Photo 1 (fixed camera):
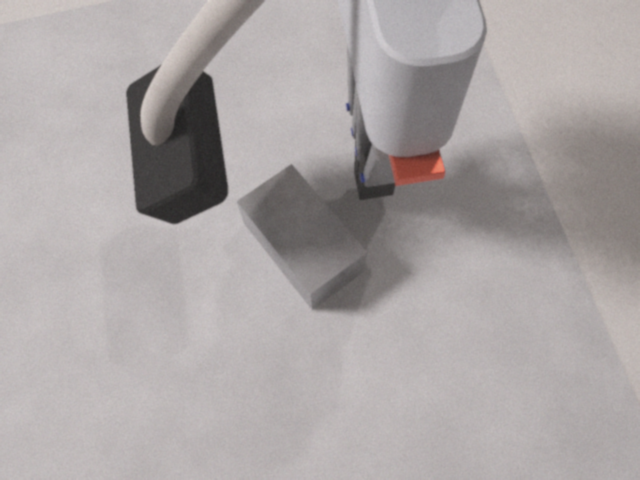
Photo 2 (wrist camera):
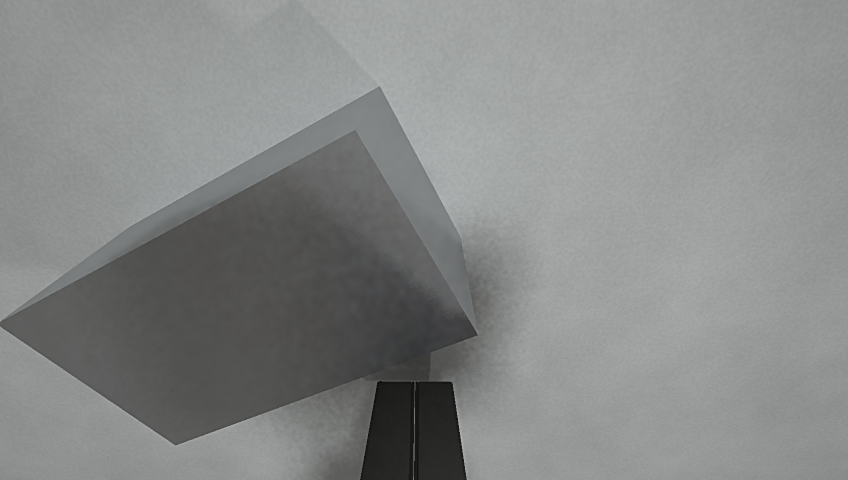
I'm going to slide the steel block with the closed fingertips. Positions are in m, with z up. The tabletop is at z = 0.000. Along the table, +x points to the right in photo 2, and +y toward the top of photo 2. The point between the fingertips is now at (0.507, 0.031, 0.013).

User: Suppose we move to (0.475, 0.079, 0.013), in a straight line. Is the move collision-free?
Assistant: No

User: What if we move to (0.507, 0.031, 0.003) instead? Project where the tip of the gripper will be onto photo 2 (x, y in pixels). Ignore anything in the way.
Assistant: (415, 375)
